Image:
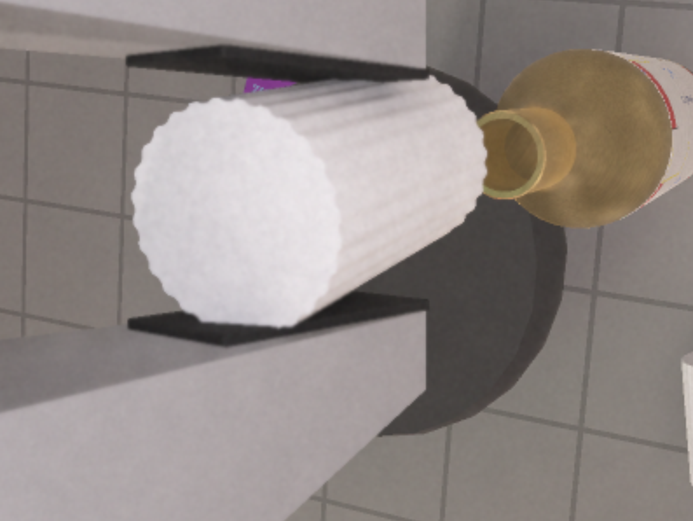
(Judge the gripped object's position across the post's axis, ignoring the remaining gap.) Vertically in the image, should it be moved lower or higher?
Lower

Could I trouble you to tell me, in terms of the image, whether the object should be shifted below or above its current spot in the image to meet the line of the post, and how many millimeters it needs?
Below, 2 mm

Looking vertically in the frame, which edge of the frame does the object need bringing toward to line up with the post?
The bottom edge

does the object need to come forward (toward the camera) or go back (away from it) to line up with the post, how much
back, 1 mm

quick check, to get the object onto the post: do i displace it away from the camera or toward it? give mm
away from the camera, 1 mm

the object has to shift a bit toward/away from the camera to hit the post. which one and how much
away, 1 mm

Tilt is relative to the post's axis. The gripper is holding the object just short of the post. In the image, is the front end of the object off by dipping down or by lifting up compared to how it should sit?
up

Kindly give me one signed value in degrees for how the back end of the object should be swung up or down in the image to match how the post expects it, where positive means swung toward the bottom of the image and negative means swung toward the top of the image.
-5°

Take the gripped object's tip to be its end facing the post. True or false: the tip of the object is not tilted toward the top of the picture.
False
